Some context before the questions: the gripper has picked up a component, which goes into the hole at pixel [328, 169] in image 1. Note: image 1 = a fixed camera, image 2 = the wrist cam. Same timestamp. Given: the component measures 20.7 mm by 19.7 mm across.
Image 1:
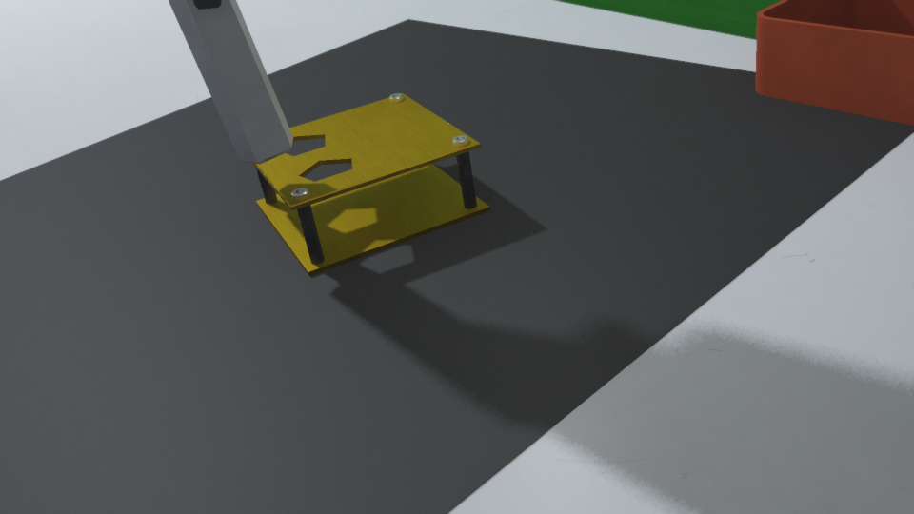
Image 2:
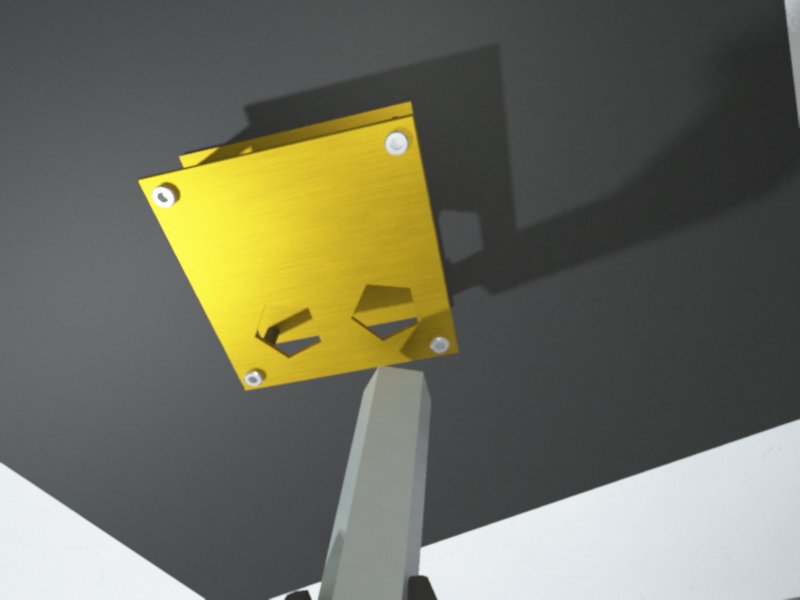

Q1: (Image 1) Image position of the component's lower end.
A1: [270, 153]

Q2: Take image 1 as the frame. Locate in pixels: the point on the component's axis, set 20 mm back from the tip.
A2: [247, 101]

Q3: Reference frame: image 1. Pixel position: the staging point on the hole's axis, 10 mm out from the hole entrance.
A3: [322, 144]

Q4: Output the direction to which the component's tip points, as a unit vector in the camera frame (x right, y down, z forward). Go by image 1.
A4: [0.30, 0.86, 0.41]

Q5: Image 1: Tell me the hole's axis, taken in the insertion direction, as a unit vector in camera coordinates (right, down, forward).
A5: [0.15, 0.85, 0.50]

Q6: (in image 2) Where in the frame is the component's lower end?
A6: [398, 385]

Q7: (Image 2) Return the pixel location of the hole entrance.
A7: [385, 311]

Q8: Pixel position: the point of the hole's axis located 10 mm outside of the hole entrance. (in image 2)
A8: [385, 329]

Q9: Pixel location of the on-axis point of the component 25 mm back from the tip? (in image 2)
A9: [388, 459]

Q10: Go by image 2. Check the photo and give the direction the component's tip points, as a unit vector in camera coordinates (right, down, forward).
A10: [0.11, -0.61, 0.78]

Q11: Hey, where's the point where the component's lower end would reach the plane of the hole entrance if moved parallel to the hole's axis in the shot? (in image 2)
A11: [398, 360]

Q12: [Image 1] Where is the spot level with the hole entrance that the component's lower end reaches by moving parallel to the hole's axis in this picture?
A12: [279, 185]

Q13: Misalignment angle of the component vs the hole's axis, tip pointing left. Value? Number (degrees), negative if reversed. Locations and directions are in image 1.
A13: -8

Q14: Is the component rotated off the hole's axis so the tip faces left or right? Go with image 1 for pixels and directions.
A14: Right

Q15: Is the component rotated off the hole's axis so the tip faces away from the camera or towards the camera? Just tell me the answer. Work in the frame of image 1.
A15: Towards

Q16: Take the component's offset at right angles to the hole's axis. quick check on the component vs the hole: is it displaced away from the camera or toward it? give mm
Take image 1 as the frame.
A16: toward the camera, 3.8 mm

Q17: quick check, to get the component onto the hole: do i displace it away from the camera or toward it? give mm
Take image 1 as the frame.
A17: away from the camera, 3.8 mm

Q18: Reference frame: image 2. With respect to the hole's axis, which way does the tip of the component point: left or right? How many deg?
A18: 6° right

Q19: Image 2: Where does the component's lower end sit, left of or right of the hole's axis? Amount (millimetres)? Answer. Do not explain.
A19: 4.3 mm right

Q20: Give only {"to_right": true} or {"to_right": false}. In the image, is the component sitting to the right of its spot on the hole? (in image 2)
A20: {"to_right": true}

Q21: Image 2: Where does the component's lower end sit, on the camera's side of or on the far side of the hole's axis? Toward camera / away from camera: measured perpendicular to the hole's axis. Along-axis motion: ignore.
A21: Far side

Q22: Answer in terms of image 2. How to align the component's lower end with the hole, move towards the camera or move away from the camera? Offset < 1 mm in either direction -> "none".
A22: Towards
